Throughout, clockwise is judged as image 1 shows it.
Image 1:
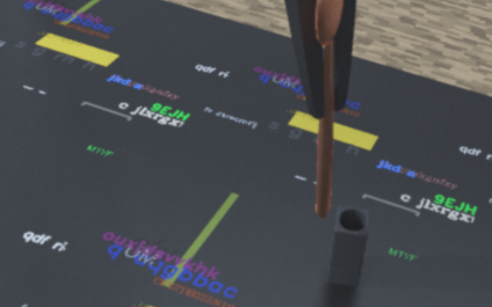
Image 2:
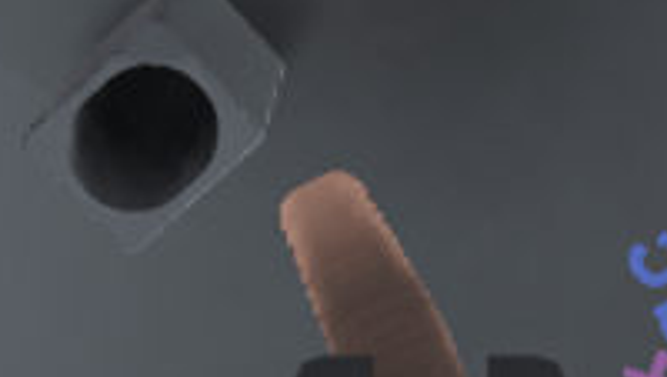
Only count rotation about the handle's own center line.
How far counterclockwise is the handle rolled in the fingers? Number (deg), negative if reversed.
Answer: 26
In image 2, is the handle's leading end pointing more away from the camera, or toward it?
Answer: away
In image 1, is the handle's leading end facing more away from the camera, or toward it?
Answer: away
